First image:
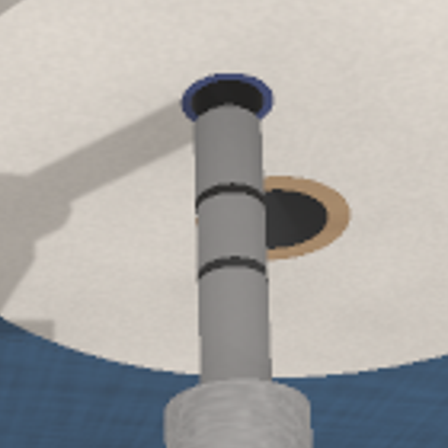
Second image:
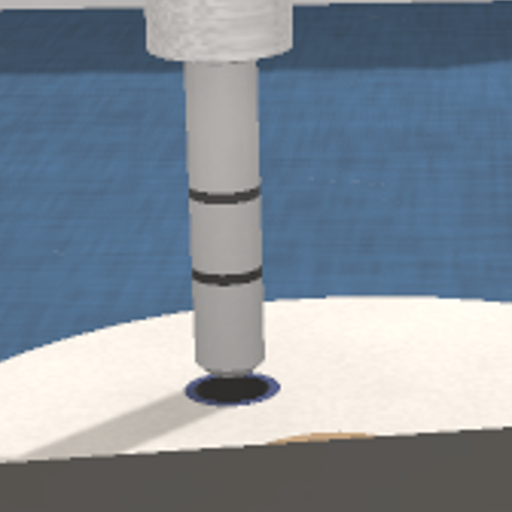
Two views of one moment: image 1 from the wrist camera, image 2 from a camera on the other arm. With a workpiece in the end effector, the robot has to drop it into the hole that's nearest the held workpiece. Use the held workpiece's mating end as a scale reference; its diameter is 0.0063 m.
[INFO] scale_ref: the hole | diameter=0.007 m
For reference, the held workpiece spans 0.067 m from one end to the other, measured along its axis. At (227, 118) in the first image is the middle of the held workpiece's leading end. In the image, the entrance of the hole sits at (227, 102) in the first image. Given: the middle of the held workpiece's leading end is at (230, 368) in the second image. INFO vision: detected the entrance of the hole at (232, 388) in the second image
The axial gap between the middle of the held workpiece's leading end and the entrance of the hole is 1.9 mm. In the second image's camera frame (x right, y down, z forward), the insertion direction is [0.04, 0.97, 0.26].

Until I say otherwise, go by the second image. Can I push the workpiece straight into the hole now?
Yes. It's lined up and straight, so push it straight in.
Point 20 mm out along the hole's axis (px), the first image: (232, 290)
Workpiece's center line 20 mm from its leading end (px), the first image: (233, 309)
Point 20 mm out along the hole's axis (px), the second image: (223, 177)
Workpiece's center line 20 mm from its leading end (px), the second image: (223, 156)
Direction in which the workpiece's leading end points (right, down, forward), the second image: [0.03, 0.96, 0.26]
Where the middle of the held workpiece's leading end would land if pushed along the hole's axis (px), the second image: (231, 388)
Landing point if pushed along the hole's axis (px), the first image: (226, 101)
